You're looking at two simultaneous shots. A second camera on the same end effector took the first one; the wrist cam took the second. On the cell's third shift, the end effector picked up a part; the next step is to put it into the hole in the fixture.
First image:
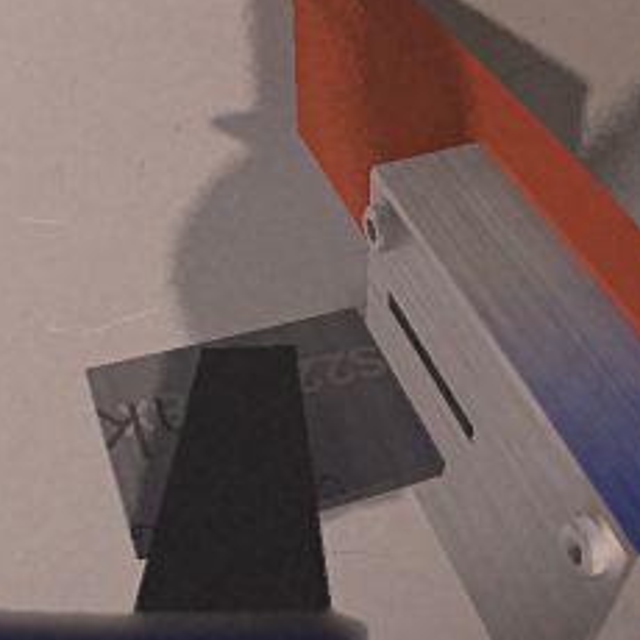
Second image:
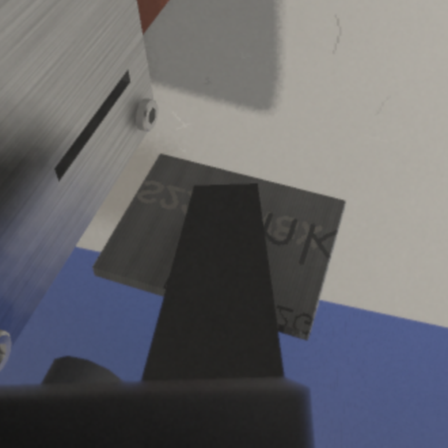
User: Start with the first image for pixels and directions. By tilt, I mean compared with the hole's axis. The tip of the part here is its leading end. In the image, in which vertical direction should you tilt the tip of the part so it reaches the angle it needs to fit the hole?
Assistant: Up

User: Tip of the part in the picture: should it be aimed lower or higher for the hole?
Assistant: higher

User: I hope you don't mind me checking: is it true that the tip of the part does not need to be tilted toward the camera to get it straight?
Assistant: No

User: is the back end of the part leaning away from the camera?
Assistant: no

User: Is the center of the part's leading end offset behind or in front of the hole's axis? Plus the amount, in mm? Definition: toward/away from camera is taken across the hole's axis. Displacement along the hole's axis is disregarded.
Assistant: In front, 12.5 mm

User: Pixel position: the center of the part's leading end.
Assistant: (397, 385)

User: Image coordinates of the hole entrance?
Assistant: (427, 362)

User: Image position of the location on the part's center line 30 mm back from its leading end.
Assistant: (127, 454)

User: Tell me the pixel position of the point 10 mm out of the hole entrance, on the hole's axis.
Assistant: (353, 385)

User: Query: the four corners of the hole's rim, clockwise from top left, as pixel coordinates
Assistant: (388, 289), (473, 428), (471, 443), (387, 305)

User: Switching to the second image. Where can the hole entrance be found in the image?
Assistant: (96, 121)

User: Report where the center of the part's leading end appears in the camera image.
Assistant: (128, 209)

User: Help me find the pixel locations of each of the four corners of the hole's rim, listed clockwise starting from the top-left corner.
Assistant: (128, 68), (130, 81), (58, 182), (54, 168)

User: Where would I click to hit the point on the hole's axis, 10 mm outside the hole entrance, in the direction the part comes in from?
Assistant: (153, 132)

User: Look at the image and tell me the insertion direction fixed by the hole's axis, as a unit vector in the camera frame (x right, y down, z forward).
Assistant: [-0.95, -0.17, 0.25]

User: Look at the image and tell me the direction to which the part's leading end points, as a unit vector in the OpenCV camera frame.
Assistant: [-0.95, -0.22, 0.22]

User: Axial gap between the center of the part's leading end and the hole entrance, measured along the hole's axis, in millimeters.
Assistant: 8.5 mm

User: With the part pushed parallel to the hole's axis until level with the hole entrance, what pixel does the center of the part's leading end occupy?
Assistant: (80, 198)

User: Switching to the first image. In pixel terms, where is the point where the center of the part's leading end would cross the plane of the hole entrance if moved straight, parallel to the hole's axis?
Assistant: (467, 364)

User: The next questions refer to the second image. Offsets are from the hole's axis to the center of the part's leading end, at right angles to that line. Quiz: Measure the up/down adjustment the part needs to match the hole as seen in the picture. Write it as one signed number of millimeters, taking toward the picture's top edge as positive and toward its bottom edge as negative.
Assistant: +12.5 mm

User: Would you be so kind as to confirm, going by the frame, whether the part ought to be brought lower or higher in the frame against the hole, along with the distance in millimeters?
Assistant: Higher, 12.5 mm
